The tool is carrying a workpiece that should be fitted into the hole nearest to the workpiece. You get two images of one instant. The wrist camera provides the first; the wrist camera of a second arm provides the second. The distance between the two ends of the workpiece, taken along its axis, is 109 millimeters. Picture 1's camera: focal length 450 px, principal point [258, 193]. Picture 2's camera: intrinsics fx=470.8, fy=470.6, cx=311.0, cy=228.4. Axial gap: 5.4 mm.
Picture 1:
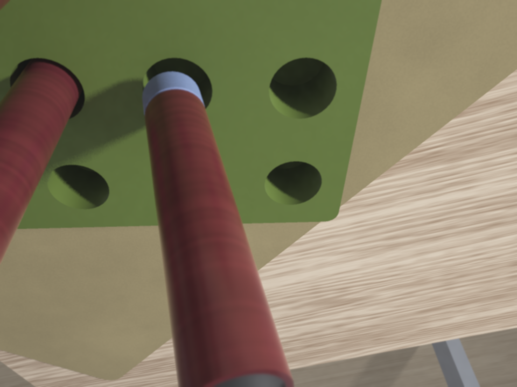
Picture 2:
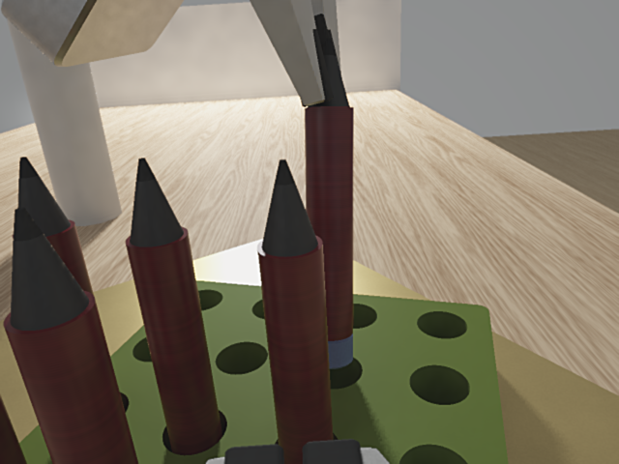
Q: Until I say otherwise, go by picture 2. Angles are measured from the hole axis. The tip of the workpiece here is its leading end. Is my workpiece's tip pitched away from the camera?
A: No.
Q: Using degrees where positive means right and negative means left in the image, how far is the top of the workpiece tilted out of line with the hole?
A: 2°
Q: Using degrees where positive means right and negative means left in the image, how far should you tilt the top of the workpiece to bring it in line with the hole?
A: -2°
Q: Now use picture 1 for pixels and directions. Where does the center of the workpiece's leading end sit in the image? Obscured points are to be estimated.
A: [171, 96]
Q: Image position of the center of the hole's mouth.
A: [177, 90]
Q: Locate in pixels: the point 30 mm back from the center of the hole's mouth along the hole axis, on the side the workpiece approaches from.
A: [168, 151]
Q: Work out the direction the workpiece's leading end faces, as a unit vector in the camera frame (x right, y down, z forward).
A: [-0.25, -0.64, 0.73]
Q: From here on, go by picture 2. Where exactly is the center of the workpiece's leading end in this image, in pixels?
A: [330, 359]
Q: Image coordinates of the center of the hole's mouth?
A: [334, 369]
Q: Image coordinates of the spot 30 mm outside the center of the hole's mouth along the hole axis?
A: [331, 298]
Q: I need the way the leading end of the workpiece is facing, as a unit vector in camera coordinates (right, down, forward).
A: [0.01, 0.98, 0.20]
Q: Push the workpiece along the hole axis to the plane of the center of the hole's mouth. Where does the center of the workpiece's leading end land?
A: [331, 371]
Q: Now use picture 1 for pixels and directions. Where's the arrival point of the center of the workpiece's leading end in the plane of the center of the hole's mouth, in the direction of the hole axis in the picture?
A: [172, 87]
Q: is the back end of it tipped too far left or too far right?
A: right
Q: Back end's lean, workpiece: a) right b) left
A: a
